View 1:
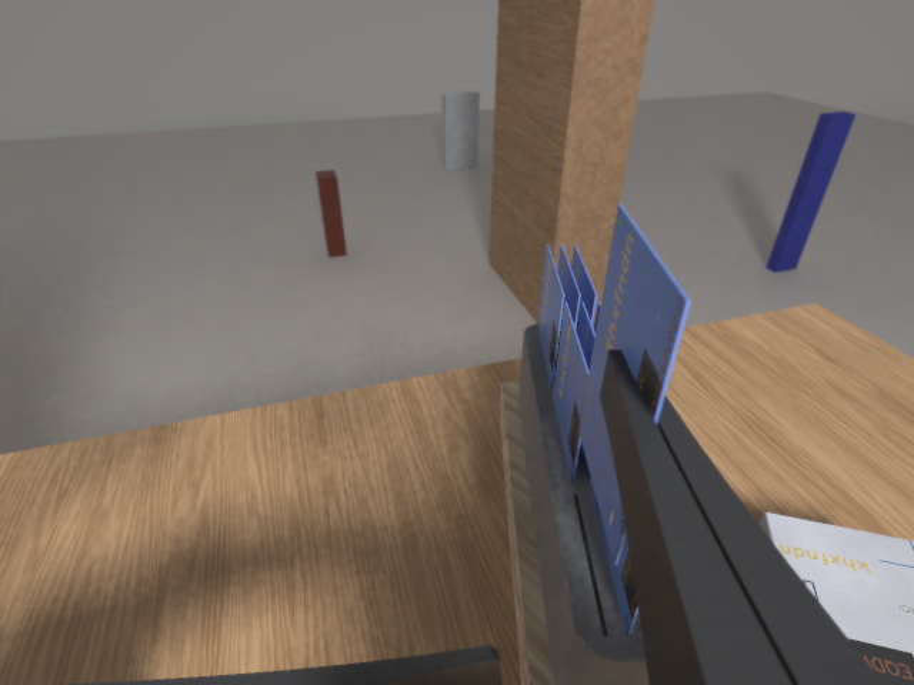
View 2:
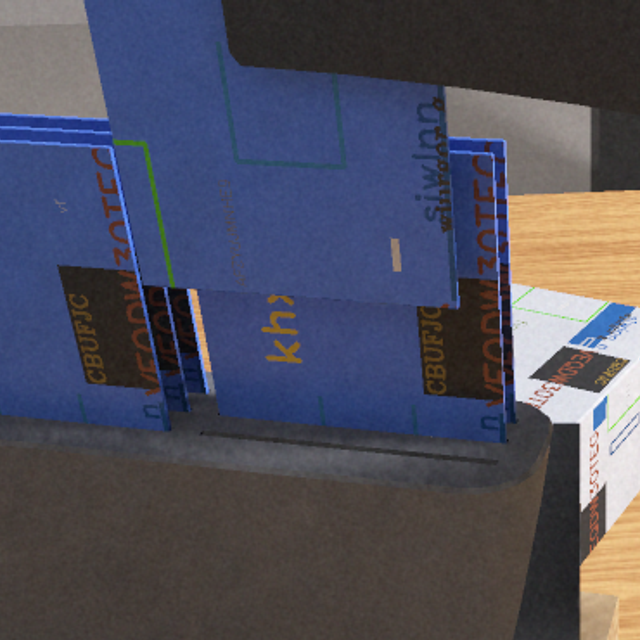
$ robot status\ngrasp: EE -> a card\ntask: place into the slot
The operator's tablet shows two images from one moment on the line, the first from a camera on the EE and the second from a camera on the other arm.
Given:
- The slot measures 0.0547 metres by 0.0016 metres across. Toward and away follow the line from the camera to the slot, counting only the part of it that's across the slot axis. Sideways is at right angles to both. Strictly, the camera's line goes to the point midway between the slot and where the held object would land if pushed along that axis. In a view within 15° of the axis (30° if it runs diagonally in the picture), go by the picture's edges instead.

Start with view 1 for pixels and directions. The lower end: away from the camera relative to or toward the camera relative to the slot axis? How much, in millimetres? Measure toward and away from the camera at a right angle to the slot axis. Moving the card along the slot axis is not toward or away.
4.1 mm away
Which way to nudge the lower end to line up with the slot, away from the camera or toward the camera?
toward
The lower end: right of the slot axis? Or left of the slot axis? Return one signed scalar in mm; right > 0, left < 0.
-2.3
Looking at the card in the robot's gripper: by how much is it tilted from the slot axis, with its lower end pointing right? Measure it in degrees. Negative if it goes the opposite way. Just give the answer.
0
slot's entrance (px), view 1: x=588, y=556
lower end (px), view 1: x=595, y=490
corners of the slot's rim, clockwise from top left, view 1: x=573, y=495, x=577, y=495, x=607, y=633, x=602, y=633
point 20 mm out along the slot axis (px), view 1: x=597, y=519
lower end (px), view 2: x=298, y=296
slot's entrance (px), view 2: x=345, y=447
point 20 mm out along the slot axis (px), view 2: x=332, y=344
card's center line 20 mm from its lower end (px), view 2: x=281, y=177
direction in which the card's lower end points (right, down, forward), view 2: [0.00, 0.87, 0.49]
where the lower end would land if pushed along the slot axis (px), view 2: x=319, y=446
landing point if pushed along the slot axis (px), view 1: x=584, y=545
